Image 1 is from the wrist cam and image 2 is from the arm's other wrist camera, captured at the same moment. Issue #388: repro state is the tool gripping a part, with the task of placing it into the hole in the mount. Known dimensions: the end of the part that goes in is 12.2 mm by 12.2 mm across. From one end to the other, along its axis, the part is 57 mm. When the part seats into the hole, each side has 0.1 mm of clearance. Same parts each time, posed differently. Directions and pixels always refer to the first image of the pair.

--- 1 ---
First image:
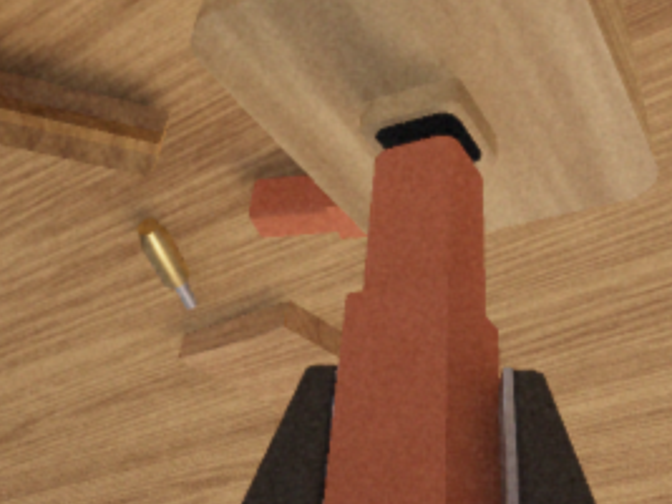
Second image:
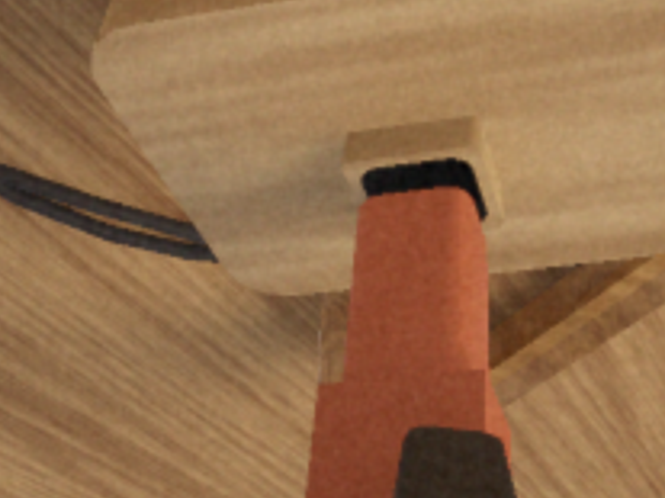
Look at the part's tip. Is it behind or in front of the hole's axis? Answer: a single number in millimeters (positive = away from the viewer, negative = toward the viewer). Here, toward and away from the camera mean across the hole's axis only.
0.0
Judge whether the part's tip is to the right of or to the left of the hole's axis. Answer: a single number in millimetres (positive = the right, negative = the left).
0.1
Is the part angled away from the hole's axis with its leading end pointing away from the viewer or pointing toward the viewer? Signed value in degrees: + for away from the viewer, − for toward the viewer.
0
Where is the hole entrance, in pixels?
(429,146)

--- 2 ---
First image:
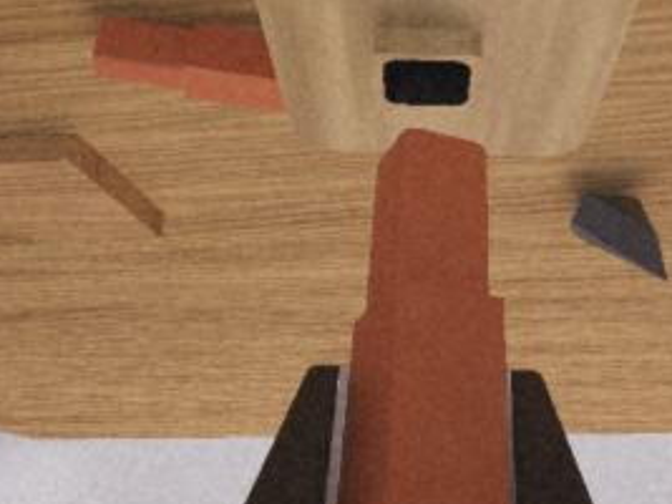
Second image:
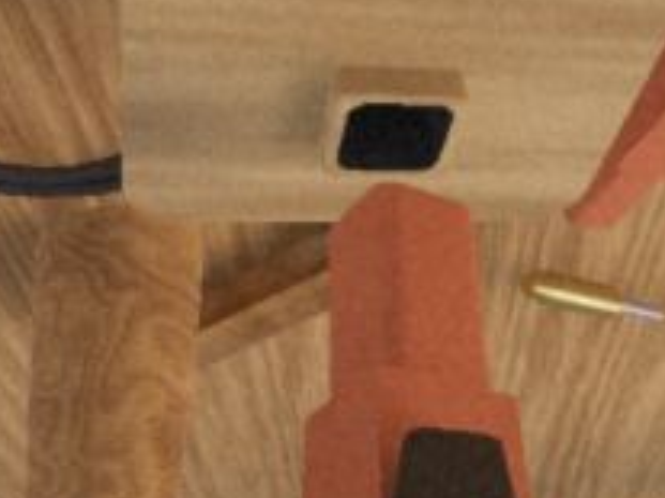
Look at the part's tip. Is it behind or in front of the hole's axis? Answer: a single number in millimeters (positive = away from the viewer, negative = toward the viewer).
-1.1
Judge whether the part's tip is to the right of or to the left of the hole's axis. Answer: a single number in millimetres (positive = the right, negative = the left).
1.0
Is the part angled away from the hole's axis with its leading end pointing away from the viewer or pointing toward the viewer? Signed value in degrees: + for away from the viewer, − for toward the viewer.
4
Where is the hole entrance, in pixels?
(426,83)

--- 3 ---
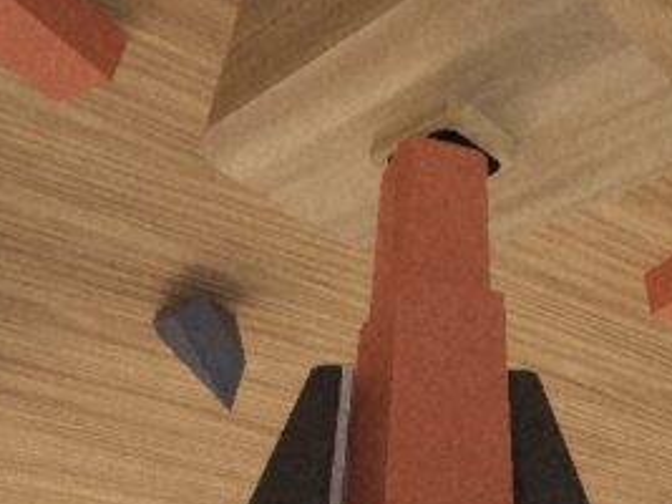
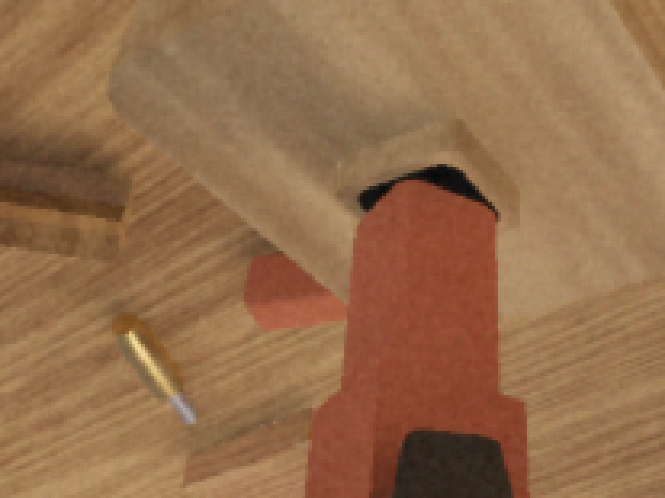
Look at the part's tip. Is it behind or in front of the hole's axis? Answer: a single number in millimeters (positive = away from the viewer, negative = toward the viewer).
-0.2
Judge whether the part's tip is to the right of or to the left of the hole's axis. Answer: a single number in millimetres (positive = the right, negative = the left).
-1.4
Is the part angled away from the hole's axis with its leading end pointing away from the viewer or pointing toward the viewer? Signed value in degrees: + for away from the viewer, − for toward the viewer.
0
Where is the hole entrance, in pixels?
(443,164)
